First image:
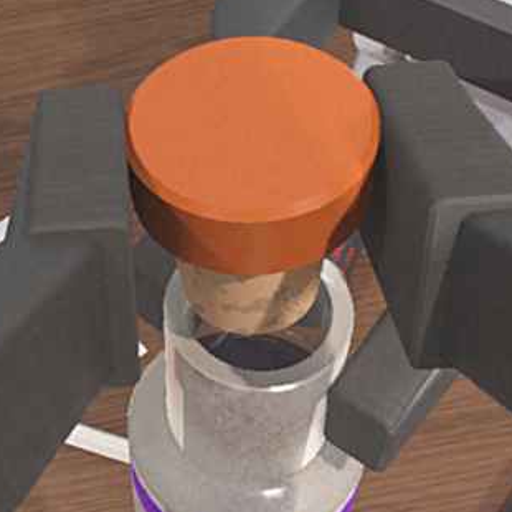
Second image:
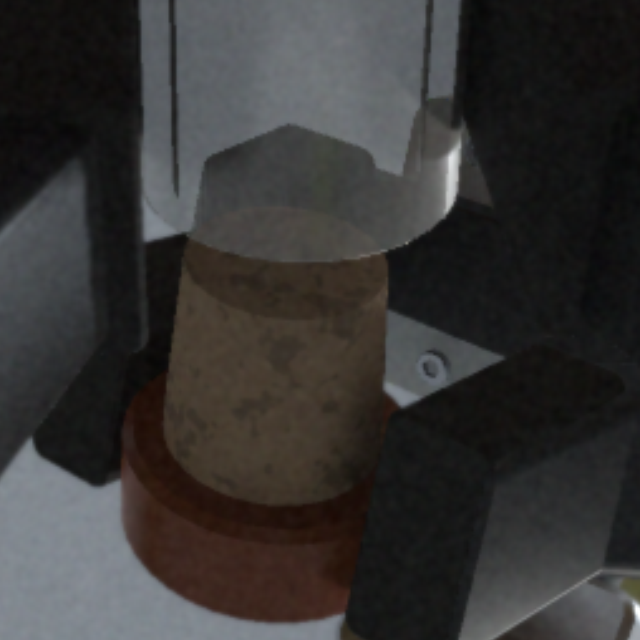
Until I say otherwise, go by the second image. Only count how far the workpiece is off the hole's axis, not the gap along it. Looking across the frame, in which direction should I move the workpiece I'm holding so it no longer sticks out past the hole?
To the right.
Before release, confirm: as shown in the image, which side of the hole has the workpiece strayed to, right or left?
Left
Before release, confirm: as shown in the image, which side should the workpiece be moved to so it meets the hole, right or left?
Right
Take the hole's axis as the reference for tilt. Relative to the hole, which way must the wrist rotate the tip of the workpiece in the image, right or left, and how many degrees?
Left, 3 degrees
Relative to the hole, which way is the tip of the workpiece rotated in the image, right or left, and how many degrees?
Right, 3 degrees
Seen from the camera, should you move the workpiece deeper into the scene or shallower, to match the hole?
Shallower
